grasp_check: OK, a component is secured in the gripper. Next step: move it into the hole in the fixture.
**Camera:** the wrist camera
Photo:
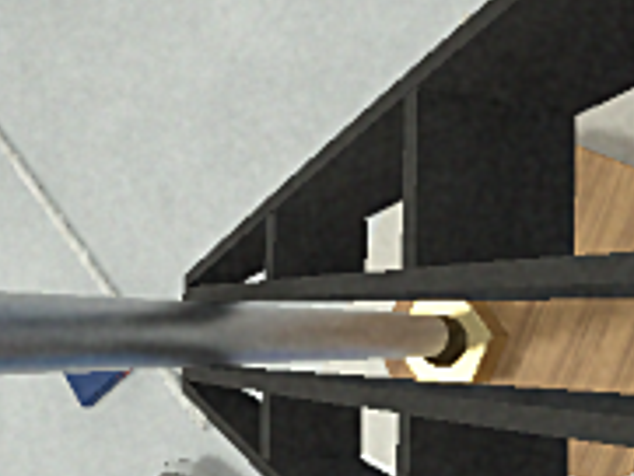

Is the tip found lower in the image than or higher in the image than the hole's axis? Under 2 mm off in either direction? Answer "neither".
neither

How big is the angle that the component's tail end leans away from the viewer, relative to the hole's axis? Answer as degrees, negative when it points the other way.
0

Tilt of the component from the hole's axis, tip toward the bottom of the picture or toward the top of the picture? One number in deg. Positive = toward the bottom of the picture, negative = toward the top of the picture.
0

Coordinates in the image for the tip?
[427, 335]

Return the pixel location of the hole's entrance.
[442, 341]

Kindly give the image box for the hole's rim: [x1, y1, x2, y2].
[417, 314, 467, 368]

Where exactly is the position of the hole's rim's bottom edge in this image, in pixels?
[441, 368]

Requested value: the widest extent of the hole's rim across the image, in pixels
54 px

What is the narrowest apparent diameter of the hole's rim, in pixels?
50 px

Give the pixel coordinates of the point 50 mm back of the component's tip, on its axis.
[294, 334]

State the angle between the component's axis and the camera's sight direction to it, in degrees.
20 deg

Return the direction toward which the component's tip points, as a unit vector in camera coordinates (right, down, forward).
[0.41, 0.00, 0.91]

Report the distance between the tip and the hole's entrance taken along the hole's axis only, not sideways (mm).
8.5 mm

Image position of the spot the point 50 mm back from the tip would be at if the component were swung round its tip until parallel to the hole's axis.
[295, 331]

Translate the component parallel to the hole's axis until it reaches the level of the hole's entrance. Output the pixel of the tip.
[443, 335]

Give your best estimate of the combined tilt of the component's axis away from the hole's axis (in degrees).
0 deg
